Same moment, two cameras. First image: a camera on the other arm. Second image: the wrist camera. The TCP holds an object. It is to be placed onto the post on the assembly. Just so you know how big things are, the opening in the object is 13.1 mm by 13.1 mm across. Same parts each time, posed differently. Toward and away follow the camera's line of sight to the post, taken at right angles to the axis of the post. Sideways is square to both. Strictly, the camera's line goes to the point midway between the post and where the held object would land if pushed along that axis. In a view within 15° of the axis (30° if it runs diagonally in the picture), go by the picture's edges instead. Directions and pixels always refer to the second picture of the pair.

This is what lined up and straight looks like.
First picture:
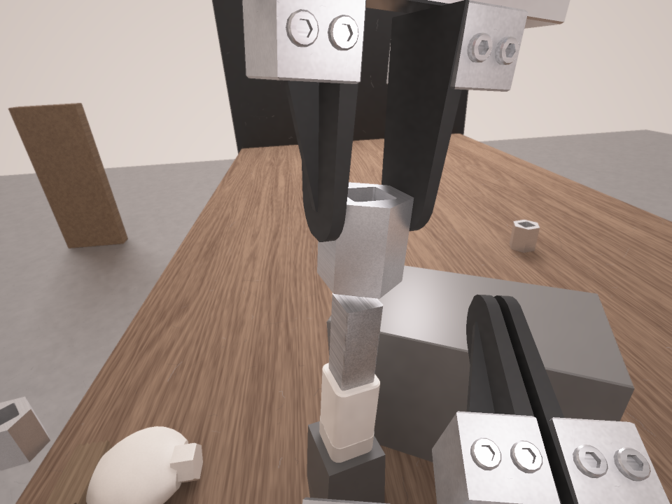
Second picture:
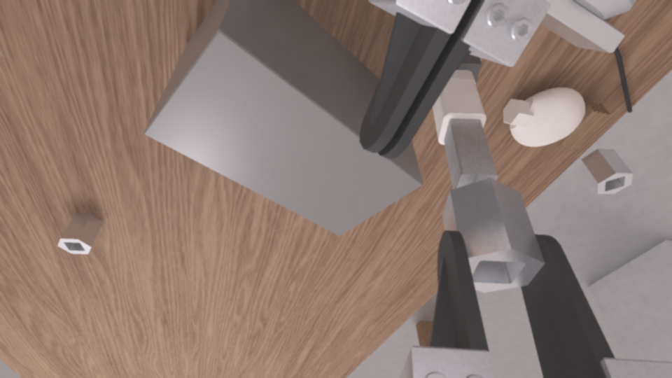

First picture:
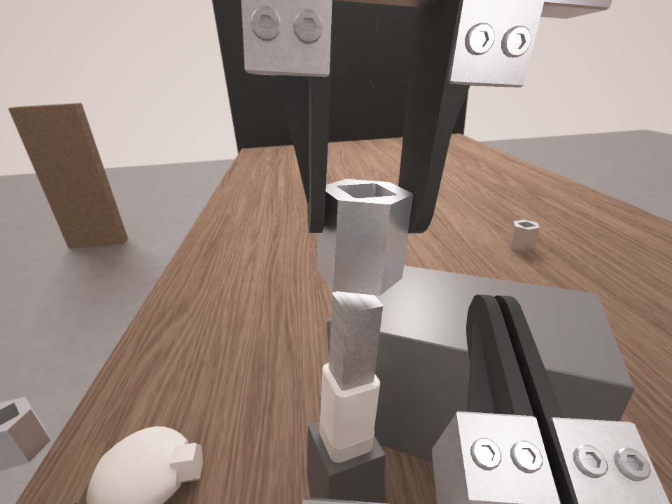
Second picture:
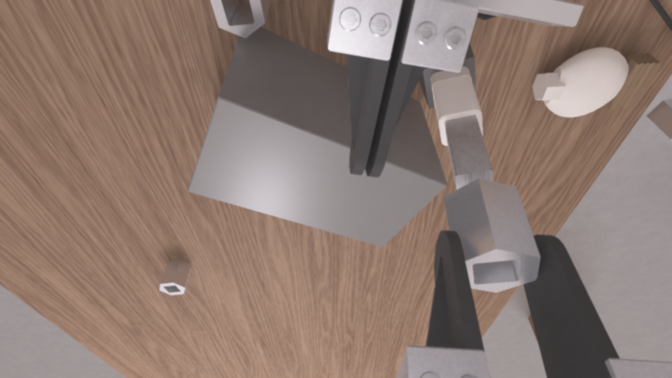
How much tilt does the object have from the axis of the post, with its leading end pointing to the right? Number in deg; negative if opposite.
0
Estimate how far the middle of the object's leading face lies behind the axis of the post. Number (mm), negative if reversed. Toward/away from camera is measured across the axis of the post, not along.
0.0
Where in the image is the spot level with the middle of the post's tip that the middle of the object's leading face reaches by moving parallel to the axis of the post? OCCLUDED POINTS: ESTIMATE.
(474, 184)

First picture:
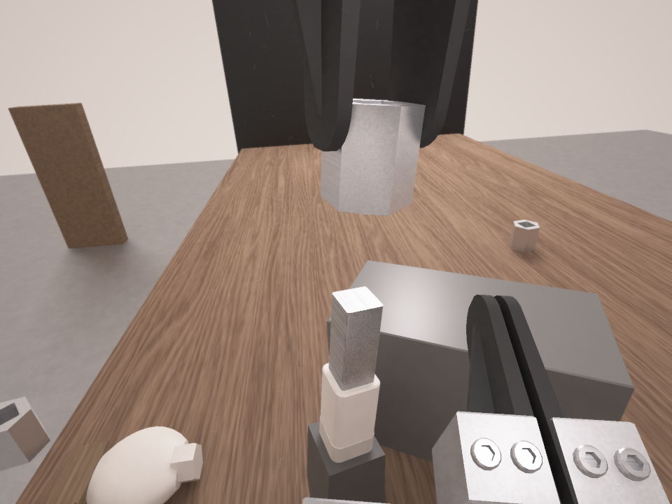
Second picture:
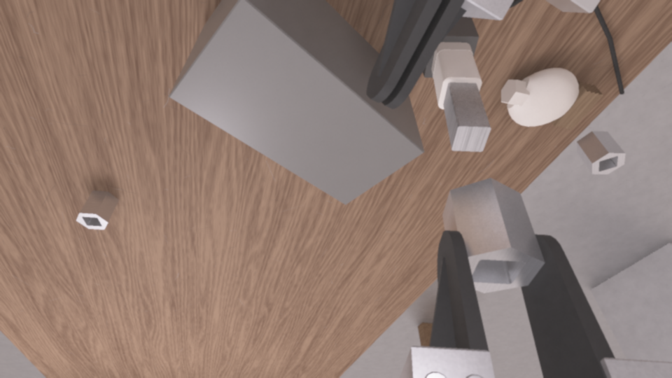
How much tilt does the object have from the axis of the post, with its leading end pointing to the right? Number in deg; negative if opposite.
-1
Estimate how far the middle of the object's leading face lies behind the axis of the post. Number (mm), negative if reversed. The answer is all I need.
1.9
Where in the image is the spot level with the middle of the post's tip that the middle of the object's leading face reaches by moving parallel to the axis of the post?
(465, 144)

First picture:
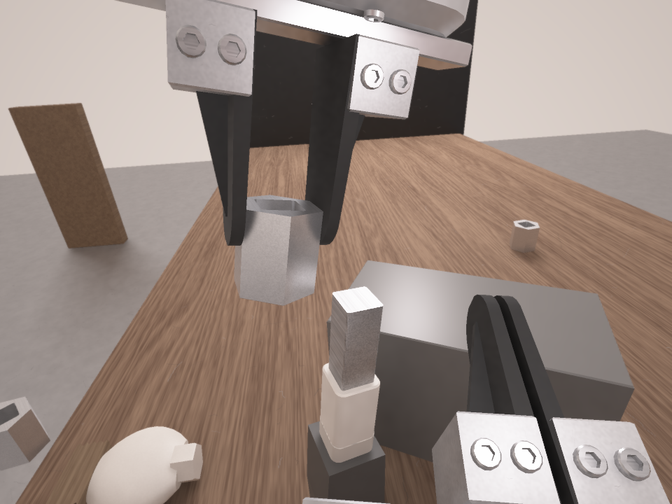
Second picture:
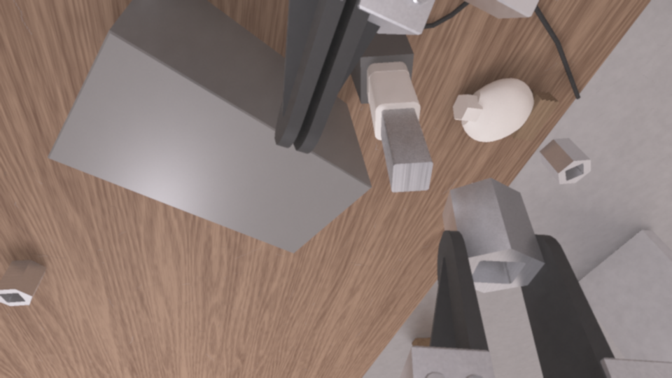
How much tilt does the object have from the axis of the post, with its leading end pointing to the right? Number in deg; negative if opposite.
7
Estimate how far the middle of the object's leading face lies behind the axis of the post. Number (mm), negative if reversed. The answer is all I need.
20.1
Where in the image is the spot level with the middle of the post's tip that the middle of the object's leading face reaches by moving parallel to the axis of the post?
(477, 198)

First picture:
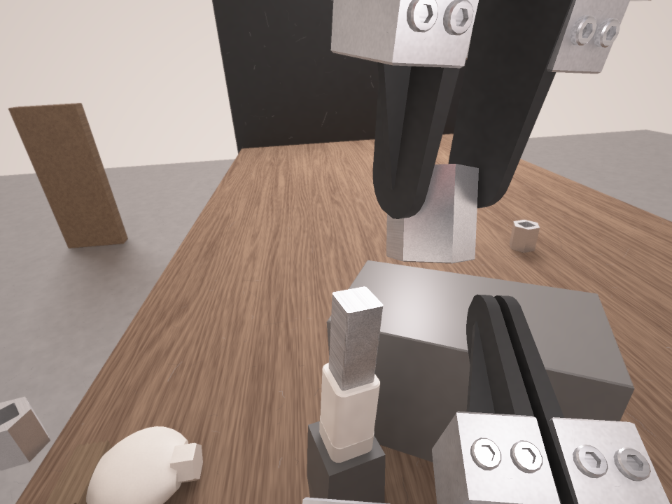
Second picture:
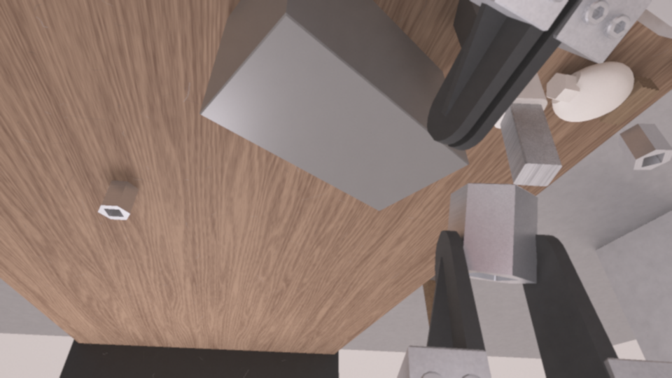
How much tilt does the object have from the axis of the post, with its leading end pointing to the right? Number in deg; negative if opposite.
13
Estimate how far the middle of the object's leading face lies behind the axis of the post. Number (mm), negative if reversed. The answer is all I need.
-15.2
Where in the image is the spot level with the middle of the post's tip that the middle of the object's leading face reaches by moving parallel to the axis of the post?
(486, 160)

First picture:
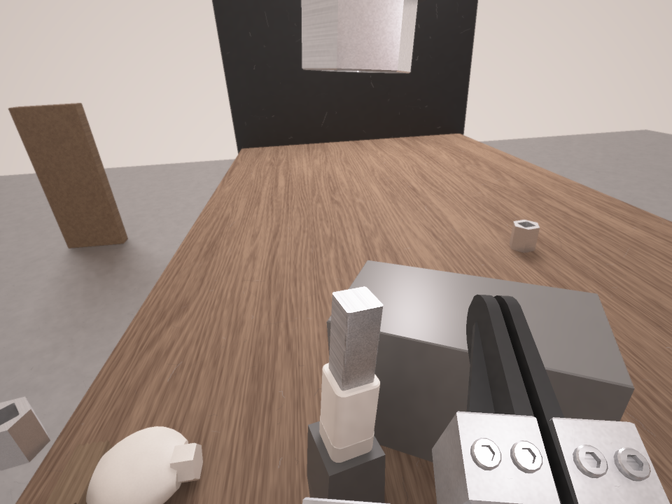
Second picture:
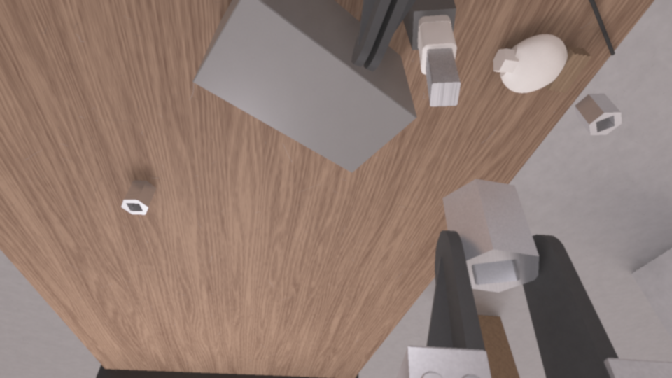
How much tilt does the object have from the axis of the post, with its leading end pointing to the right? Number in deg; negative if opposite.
-1
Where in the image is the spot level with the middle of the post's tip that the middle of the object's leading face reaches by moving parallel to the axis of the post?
(456, 94)
